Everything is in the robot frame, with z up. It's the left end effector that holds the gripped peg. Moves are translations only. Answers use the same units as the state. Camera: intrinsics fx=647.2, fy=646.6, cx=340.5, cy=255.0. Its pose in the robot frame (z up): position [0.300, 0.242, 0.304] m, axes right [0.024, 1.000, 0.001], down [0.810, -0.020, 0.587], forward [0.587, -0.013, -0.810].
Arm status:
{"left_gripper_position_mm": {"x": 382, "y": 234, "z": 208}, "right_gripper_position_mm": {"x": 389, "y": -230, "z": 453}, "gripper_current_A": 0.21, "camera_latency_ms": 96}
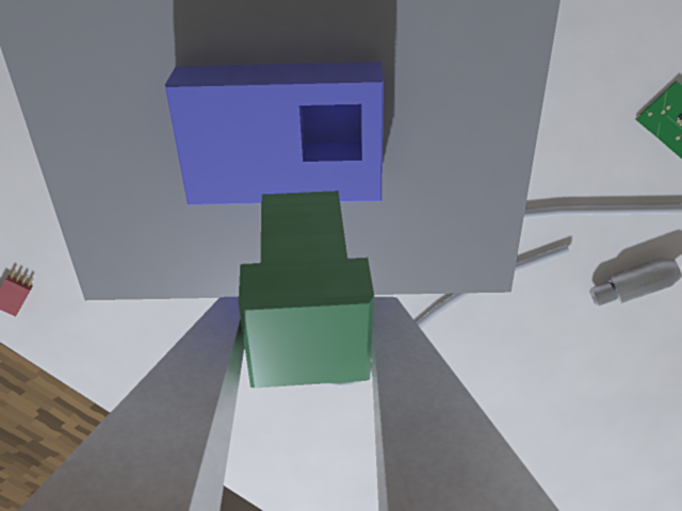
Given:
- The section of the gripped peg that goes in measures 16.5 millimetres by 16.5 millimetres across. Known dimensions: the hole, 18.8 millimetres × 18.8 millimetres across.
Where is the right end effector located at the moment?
{"x": 389, "y": -230, "z": 453}
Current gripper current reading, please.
0.21 A
